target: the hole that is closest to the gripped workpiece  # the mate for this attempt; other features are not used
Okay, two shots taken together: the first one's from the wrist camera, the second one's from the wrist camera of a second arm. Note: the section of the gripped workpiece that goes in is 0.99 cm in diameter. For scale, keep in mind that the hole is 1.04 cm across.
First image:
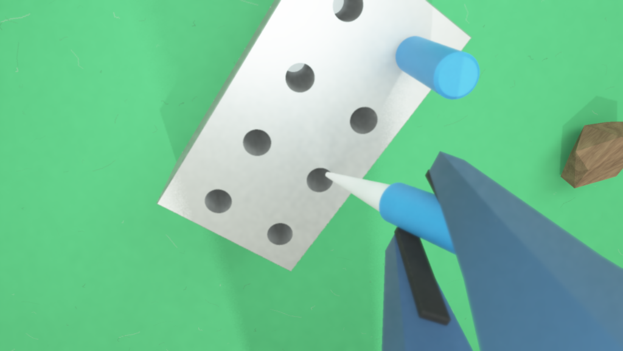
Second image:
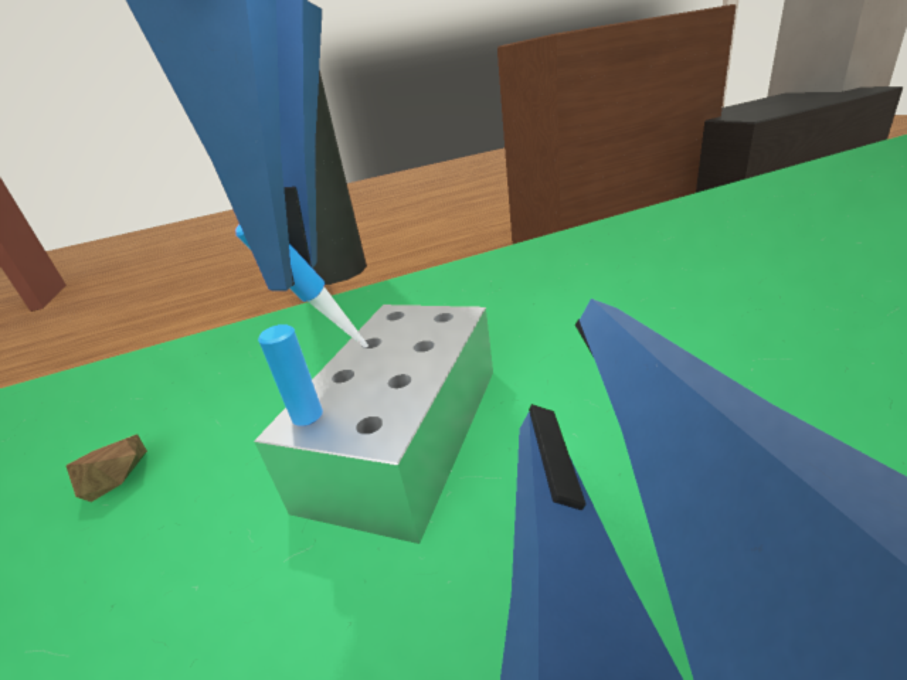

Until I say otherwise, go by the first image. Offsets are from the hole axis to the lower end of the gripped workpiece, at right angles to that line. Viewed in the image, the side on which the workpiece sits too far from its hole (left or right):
Right

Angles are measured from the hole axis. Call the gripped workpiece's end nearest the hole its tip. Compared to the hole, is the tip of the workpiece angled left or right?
Left.

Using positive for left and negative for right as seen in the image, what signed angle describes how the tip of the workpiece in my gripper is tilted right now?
25°

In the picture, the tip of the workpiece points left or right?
left

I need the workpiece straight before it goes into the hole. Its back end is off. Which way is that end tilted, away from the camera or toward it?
Toward the camera.

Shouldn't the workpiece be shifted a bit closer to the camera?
No
